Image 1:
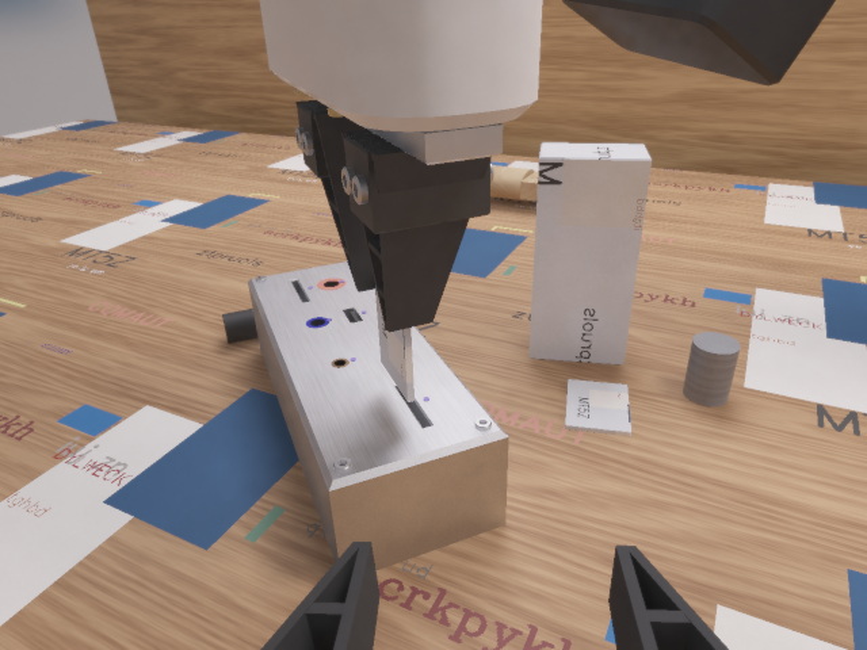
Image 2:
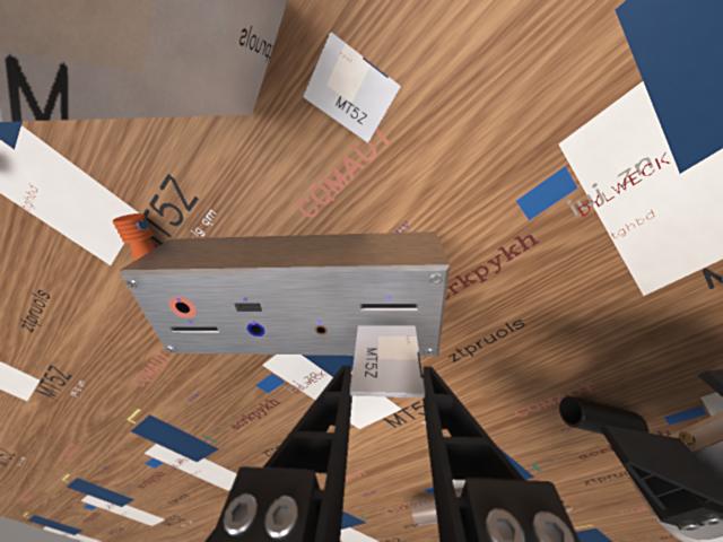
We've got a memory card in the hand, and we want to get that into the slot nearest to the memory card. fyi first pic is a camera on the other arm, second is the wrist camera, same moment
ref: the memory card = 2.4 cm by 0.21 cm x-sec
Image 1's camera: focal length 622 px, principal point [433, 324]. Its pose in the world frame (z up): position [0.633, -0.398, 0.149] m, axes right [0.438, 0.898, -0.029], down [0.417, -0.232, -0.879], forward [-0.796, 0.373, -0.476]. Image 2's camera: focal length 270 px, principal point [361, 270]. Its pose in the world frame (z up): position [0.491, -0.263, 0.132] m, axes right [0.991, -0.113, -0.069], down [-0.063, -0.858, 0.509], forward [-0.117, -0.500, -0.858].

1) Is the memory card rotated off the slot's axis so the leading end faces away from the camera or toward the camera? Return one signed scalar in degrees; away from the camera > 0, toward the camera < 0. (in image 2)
0
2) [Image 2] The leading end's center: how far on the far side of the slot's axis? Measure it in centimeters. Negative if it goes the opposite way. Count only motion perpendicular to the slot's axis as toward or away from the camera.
0.40
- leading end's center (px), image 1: [397, 380]
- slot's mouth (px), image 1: [412, 403]
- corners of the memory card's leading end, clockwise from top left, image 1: [381, 362], [387, 361], [414, 401], [407, 402]
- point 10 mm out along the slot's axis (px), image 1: [410, 376]
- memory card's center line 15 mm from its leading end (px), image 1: [394, 337]
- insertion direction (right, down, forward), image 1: [0.03, 0.88, 0.48]
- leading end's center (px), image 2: [386, 327]
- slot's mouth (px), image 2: [388, 306]
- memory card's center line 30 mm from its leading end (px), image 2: [387, 389]
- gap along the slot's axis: 0.87 cm
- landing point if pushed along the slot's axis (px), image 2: [386, 313]
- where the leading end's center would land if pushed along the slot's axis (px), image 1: [398, 404]
